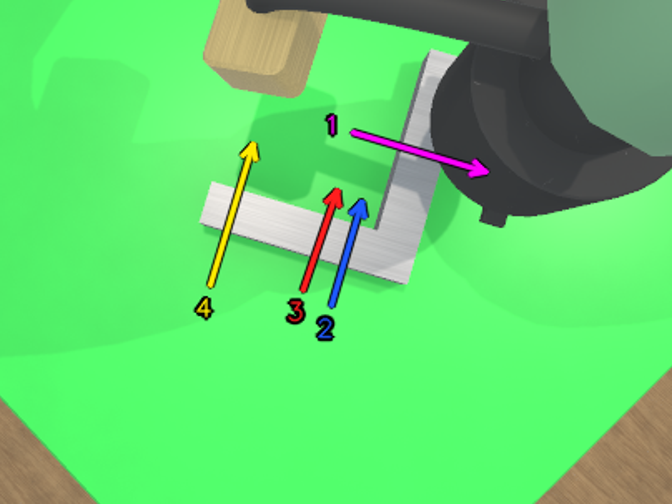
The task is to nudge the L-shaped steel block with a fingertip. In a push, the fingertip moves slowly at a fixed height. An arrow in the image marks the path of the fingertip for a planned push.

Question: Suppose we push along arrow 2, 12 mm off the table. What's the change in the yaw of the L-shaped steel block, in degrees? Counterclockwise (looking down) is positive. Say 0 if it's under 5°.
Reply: 0
